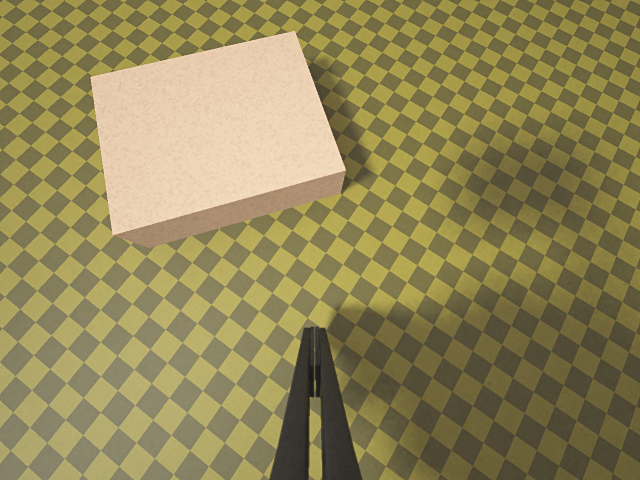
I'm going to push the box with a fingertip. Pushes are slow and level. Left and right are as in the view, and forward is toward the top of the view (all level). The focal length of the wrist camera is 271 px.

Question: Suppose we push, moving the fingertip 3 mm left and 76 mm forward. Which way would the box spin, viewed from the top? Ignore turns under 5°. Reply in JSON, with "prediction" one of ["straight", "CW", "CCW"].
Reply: {"prediction": "CCW"}
